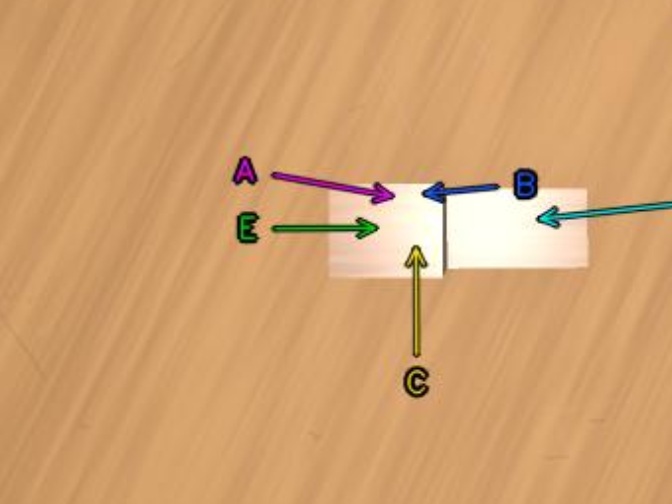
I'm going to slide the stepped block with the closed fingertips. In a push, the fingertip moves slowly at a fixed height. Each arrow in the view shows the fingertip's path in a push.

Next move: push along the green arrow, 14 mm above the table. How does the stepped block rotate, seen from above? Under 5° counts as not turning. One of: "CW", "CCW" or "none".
none
